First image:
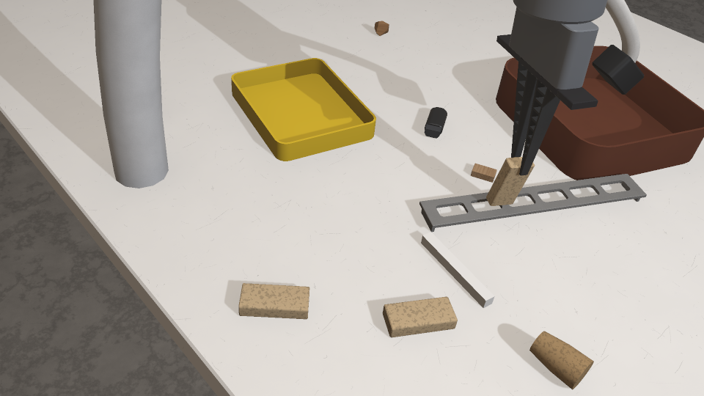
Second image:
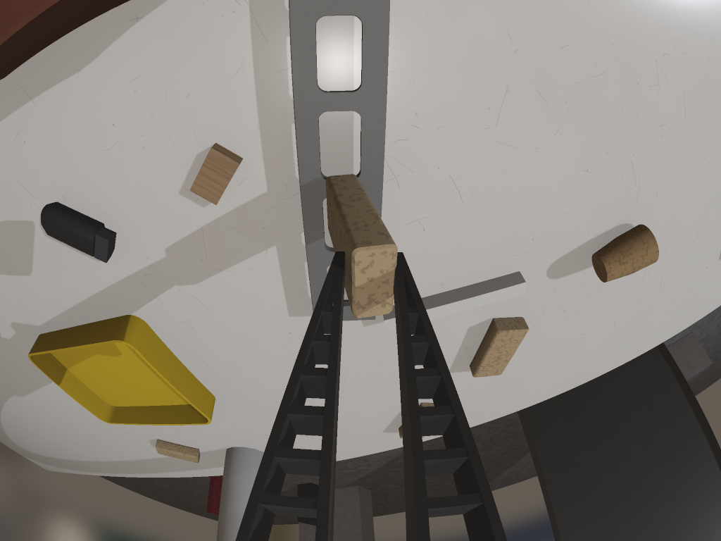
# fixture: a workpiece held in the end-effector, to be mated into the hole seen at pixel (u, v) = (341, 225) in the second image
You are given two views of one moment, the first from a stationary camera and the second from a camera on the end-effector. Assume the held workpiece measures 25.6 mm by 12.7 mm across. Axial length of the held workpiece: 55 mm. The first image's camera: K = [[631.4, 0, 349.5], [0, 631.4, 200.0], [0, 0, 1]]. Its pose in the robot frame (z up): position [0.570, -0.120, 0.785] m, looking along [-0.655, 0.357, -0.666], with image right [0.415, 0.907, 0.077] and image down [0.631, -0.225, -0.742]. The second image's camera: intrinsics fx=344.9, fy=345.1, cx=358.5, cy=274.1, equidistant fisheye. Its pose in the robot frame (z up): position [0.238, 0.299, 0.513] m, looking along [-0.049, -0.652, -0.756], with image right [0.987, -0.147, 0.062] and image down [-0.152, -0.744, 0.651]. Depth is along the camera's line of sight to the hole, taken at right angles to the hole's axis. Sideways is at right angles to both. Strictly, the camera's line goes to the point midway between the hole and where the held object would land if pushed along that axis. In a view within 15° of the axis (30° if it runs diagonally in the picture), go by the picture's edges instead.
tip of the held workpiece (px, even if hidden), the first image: (499, 200)
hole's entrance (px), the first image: (486, 204)
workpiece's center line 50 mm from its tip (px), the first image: (518, 165)
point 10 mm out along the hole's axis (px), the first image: (488, 196)
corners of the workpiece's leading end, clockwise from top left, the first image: (486, 197), (508, 195), (512, 204), (490, 206)
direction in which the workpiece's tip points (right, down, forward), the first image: [-0.17, 0.64, 0.75]
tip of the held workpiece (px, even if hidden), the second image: (341, 203)
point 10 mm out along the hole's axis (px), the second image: (342, 238)
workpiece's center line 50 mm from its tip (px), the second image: (370, 274)
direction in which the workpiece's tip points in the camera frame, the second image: [-0.21, -0.59, 0.78]
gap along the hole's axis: 3.1 mm
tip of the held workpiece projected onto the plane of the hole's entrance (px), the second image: (341, 199)
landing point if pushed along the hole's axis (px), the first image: (498, 203)
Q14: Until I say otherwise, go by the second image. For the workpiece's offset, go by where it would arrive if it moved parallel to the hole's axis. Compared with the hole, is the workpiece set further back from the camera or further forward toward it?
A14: Further forward
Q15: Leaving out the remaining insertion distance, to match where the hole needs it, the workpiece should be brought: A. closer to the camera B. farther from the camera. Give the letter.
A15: B
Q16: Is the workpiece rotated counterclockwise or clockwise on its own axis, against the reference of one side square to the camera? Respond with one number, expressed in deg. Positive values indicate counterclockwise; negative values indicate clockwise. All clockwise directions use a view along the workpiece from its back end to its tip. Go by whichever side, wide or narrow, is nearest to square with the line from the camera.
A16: -18
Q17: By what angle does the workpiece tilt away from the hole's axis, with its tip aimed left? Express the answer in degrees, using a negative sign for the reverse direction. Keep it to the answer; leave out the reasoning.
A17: 9
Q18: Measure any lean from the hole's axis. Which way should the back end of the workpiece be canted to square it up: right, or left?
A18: It should be canted left.
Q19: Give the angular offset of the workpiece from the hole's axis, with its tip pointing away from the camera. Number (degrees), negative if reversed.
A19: 3
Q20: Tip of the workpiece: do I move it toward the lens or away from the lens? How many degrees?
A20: Toward the lens, 3°
